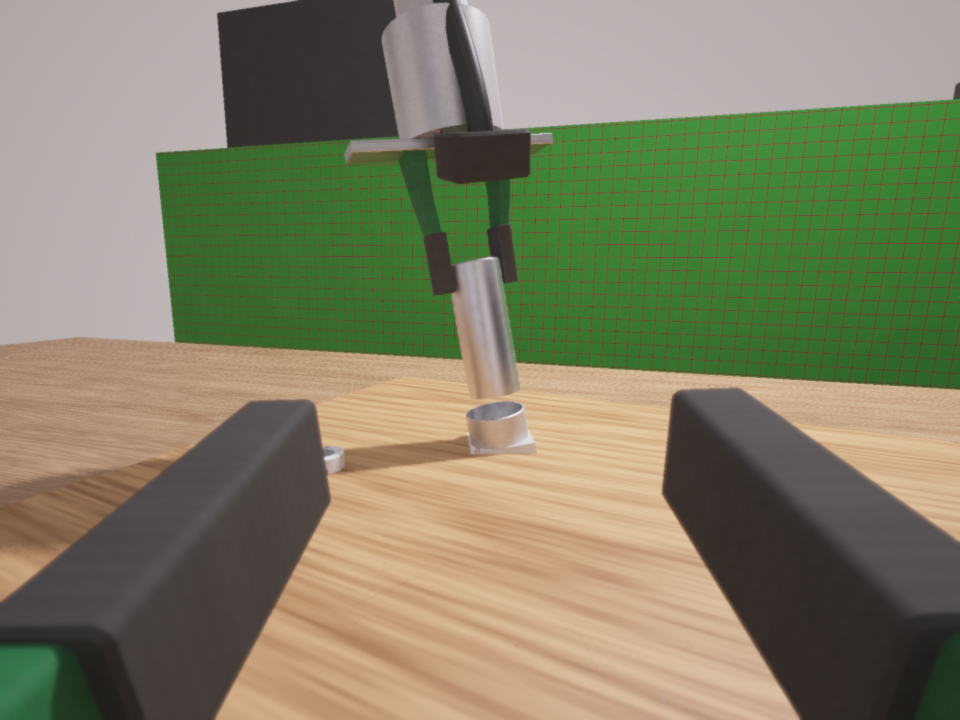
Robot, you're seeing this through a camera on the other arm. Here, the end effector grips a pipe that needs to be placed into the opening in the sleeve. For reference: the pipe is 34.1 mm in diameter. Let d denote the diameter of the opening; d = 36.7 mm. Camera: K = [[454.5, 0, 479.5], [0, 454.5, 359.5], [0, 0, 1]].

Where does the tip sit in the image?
(495, 392)

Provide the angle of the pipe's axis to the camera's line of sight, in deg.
78.6°

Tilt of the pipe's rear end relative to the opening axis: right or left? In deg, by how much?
left, 0.9°

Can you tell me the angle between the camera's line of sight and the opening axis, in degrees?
72.8°

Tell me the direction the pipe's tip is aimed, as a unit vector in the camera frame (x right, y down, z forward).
[0.17, 0.98, 0.12]

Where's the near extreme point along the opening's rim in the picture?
(496, 418)

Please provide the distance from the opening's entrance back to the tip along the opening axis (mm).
12.3 mm

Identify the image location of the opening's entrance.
(494, 410)

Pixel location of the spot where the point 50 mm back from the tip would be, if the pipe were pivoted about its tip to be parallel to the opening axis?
(483, 317)

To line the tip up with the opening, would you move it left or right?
left

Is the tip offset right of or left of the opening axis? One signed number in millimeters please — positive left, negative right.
-2.0

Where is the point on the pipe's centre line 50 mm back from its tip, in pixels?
(481, 317)

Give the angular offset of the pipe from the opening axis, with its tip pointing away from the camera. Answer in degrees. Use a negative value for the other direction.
-3.6

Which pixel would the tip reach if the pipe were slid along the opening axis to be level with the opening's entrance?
(497, 410)

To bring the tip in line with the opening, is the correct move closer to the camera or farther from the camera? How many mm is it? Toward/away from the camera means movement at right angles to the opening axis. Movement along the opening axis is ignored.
Can't tell exactly from this view: somewhere between 3.0 mm closer and 7.0 mm farther. I'd look again from closer, or from another side.

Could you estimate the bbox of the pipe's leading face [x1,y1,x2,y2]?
[469, 386, 520, 399]

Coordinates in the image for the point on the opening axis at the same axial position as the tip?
(492, 392)
